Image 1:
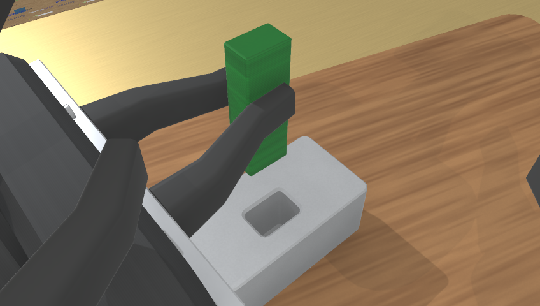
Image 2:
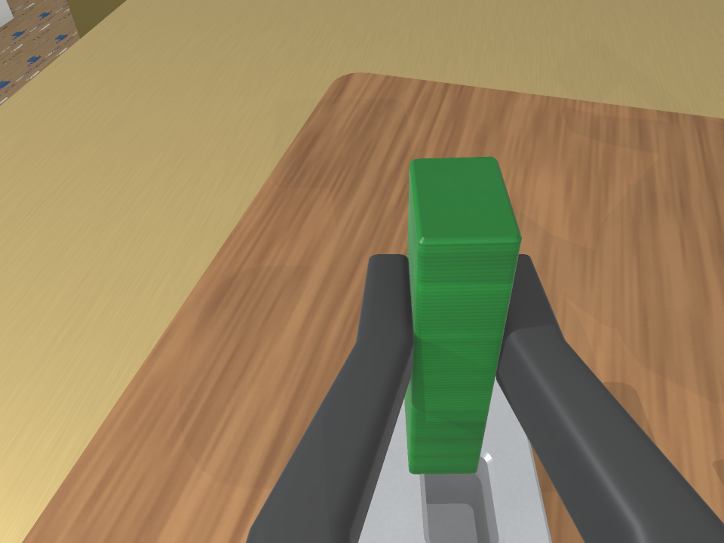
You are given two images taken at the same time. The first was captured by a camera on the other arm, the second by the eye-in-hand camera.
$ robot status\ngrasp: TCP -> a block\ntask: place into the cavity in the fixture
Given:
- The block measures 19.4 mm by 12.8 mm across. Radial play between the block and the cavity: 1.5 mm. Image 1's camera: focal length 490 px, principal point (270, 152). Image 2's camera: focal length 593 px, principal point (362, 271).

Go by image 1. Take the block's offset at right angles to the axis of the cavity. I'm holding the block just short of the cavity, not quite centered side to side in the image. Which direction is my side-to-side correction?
Rightward.

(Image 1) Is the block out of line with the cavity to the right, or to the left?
left

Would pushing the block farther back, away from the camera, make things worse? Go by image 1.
Yes

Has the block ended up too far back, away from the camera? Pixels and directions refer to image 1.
Yes

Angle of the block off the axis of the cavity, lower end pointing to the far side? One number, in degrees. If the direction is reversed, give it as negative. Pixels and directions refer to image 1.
-3

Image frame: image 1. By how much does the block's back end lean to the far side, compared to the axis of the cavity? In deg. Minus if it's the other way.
+3

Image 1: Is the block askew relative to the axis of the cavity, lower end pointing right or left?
left

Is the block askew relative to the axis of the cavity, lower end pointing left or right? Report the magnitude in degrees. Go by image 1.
left, 2°
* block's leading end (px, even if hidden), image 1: (259, 157)
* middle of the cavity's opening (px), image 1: (272, 211)
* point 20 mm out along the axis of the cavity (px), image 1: (271, 184)
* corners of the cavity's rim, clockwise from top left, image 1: (242, 213), (279, 187), (302, 209), (264, 236)
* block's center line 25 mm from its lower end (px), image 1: (258, 111)
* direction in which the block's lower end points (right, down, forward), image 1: [-0.01, 0.69, 0.72]
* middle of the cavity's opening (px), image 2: (460, 497)
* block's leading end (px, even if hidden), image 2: (438, 429)
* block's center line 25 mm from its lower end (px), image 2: (446, 347)
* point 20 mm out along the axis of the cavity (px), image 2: (469, 456)
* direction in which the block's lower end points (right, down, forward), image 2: [0.03, 0.74, 0.67]
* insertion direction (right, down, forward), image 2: [0.01, 0.70, 0.71]
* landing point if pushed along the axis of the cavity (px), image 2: (428, 497)
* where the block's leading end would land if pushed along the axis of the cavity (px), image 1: (262, 201)
